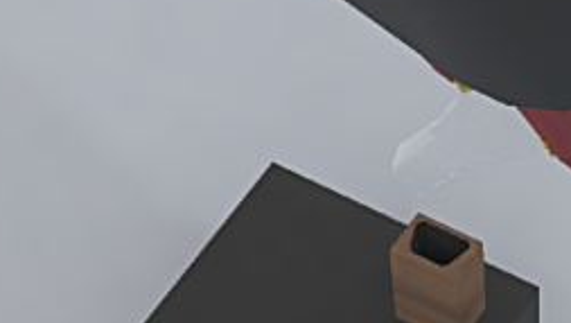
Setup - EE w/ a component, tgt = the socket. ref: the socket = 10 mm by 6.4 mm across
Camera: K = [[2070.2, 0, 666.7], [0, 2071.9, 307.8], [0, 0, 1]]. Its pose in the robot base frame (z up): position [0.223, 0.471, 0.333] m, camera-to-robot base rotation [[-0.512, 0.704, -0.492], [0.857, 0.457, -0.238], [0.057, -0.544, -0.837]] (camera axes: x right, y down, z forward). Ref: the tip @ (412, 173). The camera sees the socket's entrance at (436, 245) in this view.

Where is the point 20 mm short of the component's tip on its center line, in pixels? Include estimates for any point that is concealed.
(468, 136)
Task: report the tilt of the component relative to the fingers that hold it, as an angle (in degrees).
49°
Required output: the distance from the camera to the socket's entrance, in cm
35.1 cm
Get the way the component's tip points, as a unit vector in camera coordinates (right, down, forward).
[-0.53, 0.23, 0.81]
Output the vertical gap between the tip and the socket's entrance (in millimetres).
16.2 mm
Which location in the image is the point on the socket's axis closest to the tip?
(432, 187)
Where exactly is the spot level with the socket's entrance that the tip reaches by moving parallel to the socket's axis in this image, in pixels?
(416, 230)
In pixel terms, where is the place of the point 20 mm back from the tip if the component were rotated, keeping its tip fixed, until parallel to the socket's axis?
(406, 95)
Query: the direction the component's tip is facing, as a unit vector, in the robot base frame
[0.04, -0.54, -0.84]
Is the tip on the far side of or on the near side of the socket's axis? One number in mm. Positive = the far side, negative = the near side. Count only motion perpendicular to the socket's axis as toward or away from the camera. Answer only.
3.2
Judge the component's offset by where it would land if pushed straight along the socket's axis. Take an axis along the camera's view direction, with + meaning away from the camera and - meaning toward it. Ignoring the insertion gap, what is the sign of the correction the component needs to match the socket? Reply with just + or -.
-
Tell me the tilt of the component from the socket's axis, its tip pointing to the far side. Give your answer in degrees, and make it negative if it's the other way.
20
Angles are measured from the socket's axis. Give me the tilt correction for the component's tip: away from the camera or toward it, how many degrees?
Toward the camera, 20°
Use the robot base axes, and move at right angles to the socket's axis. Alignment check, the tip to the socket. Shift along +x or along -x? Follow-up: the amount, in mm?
+x, 0.6 mm
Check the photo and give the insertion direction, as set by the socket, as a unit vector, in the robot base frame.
[0.00, 0.00, -1.00]
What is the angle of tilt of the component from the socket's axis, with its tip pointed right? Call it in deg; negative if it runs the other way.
-27
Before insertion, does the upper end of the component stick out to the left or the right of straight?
right
